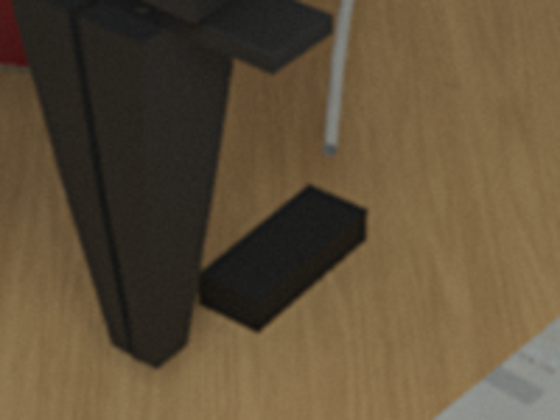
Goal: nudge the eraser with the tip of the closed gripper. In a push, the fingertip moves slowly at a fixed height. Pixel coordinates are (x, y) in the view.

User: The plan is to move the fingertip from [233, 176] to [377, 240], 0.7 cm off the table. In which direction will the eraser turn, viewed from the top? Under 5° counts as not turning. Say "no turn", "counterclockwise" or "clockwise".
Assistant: clockwise
